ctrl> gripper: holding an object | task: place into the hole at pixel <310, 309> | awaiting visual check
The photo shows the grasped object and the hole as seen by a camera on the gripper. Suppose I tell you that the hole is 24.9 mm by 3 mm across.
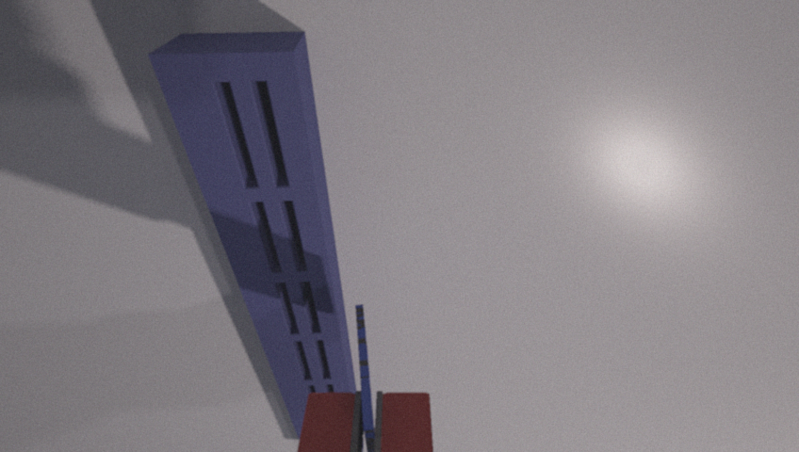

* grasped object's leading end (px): (361, 329)
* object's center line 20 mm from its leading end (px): (367, 398)
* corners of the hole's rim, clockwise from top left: (299, 282), (309, 282), (320, 333), (311, 333)
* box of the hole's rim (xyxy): [299, 282, 320, 333]
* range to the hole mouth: 12.7 cm
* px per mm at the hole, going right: 3.2
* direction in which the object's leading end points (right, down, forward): [-0.14, -0.66, 0.74]
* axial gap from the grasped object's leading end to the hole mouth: 11 mm
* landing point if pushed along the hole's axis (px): (362, 299)
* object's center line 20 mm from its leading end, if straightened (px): (360, 397)

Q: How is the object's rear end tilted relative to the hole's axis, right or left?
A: right

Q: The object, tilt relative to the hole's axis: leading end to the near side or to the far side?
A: near side

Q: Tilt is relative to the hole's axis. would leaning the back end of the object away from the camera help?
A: no

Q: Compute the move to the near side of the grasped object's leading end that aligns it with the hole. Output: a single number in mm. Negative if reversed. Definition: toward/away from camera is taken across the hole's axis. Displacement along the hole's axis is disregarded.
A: -6

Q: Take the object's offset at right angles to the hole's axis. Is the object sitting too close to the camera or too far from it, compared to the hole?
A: Too close

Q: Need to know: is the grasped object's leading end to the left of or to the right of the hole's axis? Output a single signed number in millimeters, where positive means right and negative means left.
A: 16
